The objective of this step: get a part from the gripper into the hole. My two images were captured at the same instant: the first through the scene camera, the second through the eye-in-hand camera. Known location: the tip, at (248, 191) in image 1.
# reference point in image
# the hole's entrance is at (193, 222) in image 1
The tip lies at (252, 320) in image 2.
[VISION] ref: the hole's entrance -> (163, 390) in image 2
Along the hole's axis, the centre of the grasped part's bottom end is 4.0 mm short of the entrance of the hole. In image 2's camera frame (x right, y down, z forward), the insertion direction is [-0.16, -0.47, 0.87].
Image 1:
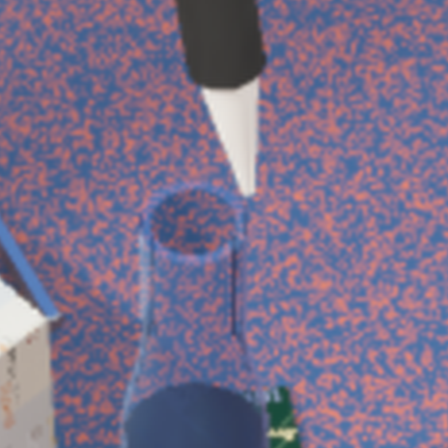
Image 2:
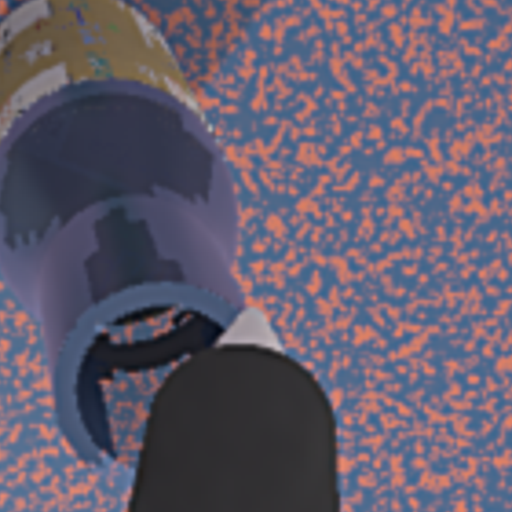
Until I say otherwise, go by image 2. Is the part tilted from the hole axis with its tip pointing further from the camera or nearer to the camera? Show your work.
Tip at (252, 320)
30 mm back along its center line: (241, 435)
If it were straight, that would be at (307, 444)
The difference has a component of 29.3 px nearer to the camera
At about 13.2 px/mm, that's 29.3 / 13.2 = 2.2 mm
Its tail end leans asin(2.2 / 30) = 4° that way, so its tip points further from the camera
=> Further

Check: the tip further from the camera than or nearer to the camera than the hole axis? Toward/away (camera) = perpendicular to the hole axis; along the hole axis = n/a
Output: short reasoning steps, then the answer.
Image 2: tip at (252, 320), hole at (163, 390)
Image 1: tip at (248, 191), hole at (193, 222)
Let g be the gap along the axis, d the offset away from image 2's camera, and s the offset to the right in image 2
s ≈ 9.2 mm
In image 2 it looks -3.6 mm out along the axis: 0.33 g + 0.94 d - 0.07 s = -3.6
In image 1 it looks 5.3 mm out along the axis: 0.65 g - 0.76 d - 0.09 s = 5.3
Solving: g = 4.1 mm, d = -4.6 mm
=> Nearer

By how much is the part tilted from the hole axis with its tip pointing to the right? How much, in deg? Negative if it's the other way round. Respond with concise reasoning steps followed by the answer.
Tip at (252, 320)
30 mm back along its center line: (241, 435)
If it were straight, that would be at (307, 444)
The difference has a component of 59.1 px to the left
At about 14.07 px/mm, that's 59.1 / 14.07 = 4.2 mm
Its tail end leans asin(4.2 / 30) = 8° that way, so its tip points to the right
=> 8
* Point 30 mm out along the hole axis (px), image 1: (193, 107)
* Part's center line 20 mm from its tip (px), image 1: (234, 108)
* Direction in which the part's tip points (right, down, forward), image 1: [0.13, 0.73, 0.68]
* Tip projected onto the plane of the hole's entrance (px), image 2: (246, 306)
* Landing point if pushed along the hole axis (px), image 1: (248, 206)

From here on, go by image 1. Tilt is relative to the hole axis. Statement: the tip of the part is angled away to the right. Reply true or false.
true
